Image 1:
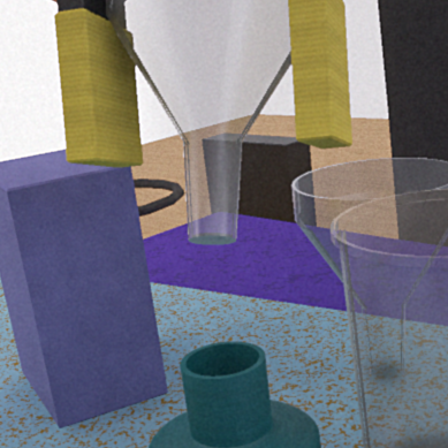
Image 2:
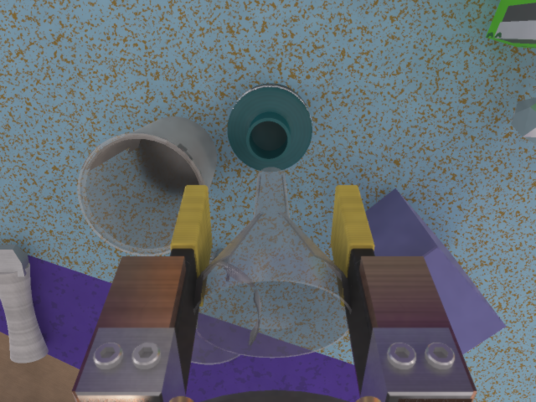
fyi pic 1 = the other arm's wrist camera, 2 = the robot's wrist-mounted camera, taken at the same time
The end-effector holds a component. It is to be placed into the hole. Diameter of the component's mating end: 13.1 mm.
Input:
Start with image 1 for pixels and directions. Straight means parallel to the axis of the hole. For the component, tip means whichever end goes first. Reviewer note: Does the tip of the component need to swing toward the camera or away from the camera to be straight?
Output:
The tip needs to swing 28° away from the camera.

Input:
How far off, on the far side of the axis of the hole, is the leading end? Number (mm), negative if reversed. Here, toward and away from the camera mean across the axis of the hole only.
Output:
9.0

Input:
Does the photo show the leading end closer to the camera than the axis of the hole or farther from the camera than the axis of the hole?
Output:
Farther
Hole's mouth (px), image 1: (222, 359)
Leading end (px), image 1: (212, 240)
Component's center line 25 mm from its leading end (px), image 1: (212, 130)
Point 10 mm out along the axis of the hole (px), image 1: (216, 317)
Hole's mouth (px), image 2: (268, 140)
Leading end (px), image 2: (271, 176)
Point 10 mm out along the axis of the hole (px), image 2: (267, 145)
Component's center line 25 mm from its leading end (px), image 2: (271, 228)
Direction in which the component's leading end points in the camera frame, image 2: [0.00, -0.74, 0.67]
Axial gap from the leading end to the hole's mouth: 24.6 mm
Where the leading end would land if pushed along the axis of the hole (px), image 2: (272, 160)
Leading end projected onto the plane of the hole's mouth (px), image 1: (225, 342)
